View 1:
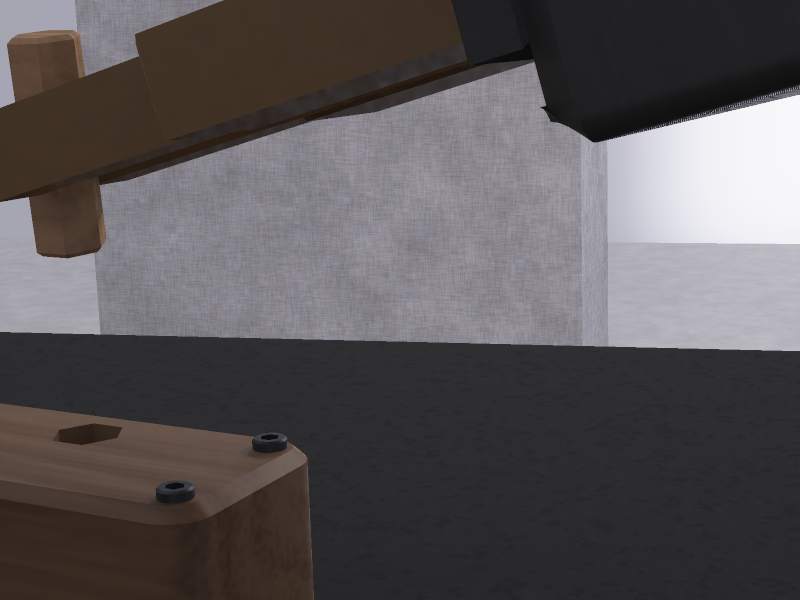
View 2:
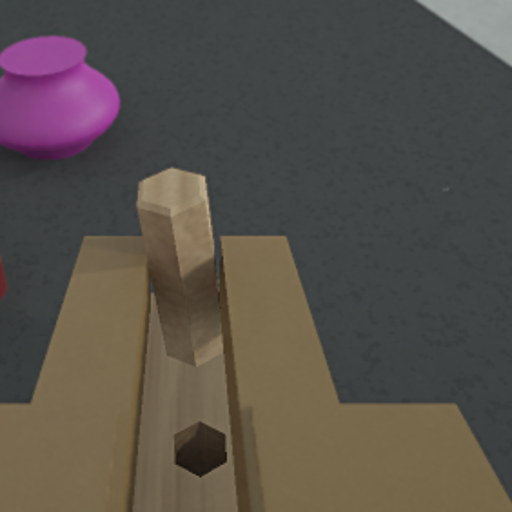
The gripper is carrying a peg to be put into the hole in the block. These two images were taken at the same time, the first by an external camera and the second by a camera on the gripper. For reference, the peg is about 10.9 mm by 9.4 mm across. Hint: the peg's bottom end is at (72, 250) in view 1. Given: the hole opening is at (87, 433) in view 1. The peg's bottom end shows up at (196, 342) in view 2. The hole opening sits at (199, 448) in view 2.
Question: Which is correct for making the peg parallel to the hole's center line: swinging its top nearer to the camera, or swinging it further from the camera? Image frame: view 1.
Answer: Further

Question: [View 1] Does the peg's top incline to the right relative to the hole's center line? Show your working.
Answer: Lower end at (72, 250)
30 mm back along its center line: (44, 47)
If it were straight, that would be at (56, 45)
The difference has a component of 11.7 px to the left
At about 7.14 px/mm, that's 11.7 / 7.14 = 1.6 mm
Its top leans asin(1.6 / 30) = 3° that way, so its lower end points to the right
=> No

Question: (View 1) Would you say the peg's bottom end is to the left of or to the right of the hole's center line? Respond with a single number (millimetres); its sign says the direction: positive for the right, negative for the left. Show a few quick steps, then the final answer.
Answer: Lower end at (72, 250), hole at (87, 433)
Gap along the axis ≈ 28.4 mm
Pushed straight in, it lands at (87, 433)
Its miss has a component of 0.5 px to the left
Scale that way ≈ 6.72 px/mm
Offset = 0.5 / 6.72 = 0.1 mm
=> -0.1
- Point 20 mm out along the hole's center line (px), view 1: (77, 305)
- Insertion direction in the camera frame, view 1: [0.03, 0.98, 0.21]
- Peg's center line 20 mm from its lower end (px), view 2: (181, 251)
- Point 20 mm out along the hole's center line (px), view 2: (197, 376)
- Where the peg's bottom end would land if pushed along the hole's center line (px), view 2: (199, 447)
